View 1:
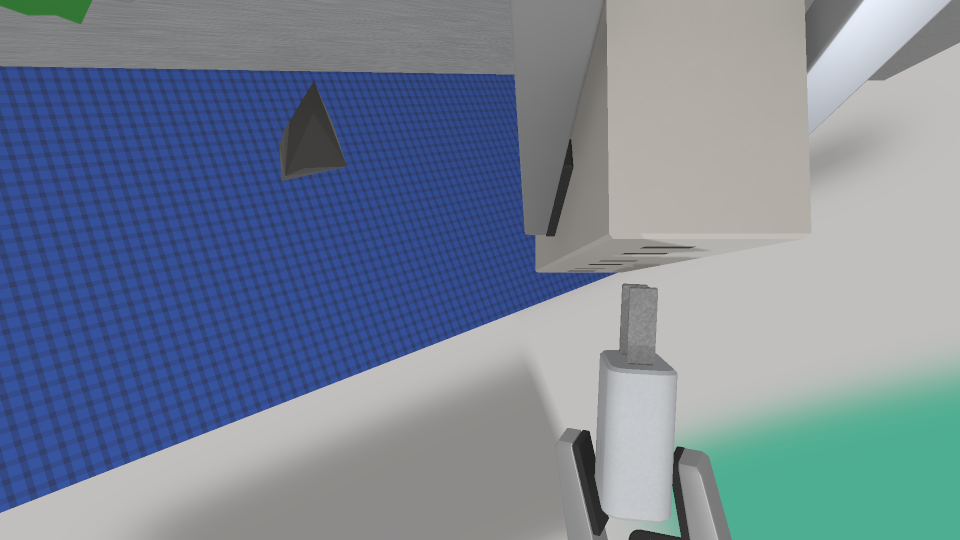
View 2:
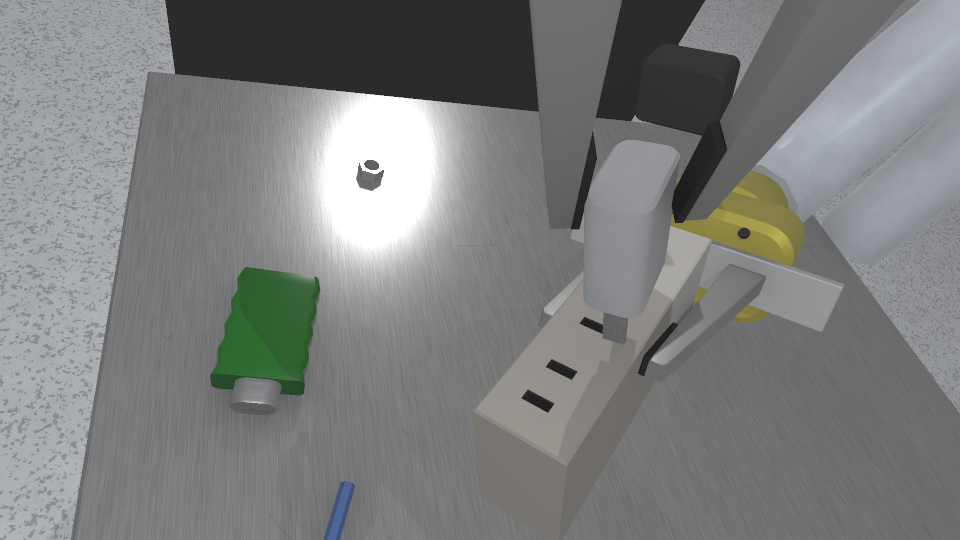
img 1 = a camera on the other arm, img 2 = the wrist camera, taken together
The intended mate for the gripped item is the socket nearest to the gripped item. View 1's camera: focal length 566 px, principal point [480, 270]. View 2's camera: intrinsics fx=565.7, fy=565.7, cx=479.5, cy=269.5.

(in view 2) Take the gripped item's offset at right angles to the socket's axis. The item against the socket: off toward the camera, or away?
toward the camera
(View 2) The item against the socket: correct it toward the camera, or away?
away
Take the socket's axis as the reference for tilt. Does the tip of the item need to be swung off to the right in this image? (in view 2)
No.
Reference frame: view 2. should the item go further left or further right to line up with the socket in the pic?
further left
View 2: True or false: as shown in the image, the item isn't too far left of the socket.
True
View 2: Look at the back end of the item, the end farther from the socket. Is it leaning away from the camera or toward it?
Toward it
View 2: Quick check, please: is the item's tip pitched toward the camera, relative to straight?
No
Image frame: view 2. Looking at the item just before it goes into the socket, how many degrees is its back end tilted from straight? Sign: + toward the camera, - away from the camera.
+4°
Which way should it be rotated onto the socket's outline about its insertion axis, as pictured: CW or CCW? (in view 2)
CW
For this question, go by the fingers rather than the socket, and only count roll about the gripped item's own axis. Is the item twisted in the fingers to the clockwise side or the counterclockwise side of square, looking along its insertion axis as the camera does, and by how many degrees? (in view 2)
the clockwise side, 30 degrees
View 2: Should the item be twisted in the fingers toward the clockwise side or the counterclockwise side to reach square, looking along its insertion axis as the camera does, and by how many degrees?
the counterclockwise side, 30 degrees
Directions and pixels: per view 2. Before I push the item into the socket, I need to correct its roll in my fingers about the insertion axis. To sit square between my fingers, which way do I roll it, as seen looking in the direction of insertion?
Counterclockwise
